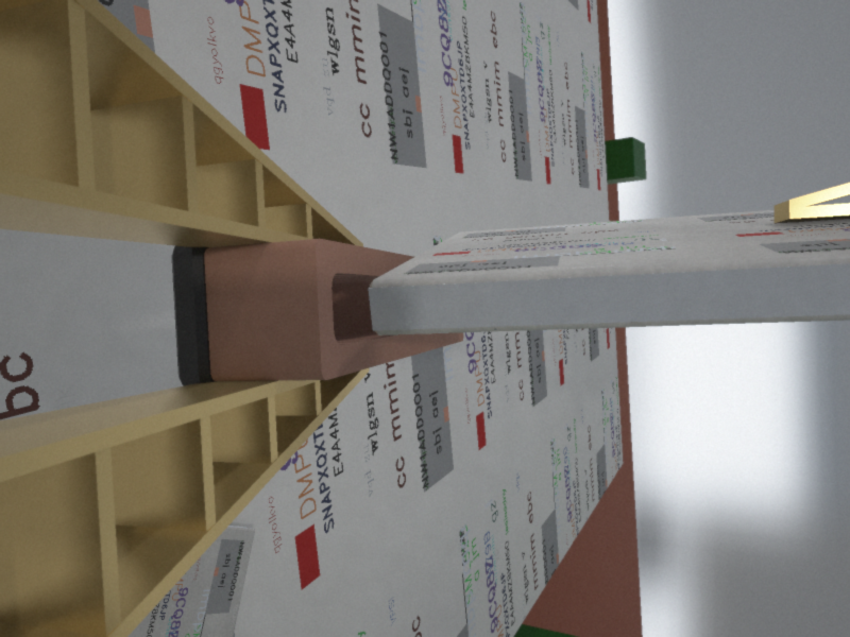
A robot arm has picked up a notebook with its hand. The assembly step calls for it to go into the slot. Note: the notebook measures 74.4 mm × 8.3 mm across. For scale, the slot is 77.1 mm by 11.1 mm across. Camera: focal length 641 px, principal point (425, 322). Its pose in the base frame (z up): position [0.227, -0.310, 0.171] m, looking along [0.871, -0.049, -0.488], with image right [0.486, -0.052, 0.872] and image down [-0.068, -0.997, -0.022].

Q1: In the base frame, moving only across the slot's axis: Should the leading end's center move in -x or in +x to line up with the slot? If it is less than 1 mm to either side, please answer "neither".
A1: +x
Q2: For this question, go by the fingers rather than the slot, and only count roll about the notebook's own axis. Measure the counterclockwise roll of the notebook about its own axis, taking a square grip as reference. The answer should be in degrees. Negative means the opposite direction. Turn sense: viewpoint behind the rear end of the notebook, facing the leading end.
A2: 11
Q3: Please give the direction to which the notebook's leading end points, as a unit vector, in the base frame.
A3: [-0.27, 0.00, -0.96]
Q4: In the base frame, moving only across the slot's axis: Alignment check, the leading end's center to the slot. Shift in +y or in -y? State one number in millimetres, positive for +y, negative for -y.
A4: -6.9
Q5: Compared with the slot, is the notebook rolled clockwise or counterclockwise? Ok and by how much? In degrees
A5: 11 degrees counterclockwise
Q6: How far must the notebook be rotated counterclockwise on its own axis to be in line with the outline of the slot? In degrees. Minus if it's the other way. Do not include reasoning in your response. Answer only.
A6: -11
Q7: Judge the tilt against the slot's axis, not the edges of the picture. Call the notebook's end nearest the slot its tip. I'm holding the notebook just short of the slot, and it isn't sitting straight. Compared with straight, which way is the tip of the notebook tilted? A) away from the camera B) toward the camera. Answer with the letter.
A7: B
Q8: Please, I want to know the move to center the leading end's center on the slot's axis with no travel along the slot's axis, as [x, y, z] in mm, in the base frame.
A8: [2.7, -6.9, -0.6]
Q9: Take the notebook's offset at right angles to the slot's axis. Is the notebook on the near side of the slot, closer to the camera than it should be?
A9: Yes
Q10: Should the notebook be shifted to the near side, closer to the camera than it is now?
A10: No
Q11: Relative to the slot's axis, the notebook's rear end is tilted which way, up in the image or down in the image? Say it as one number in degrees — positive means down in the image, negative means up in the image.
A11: 0
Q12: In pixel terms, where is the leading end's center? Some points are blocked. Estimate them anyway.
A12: (427, 270)
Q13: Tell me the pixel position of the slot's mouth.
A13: (412, 305)
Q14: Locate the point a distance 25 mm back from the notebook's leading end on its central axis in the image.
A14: (554, 263)
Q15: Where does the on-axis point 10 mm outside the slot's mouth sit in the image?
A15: (459, 303)
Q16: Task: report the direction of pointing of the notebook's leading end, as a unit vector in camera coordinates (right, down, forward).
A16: [-0.97, 0.04, 0.24]
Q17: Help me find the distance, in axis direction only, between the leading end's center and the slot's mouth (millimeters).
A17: 4.4
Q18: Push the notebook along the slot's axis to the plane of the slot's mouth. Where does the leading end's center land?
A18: (406, 271)
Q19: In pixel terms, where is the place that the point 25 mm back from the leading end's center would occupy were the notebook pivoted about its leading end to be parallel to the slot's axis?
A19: (554, 262)
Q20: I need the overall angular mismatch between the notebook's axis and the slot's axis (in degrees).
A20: 3
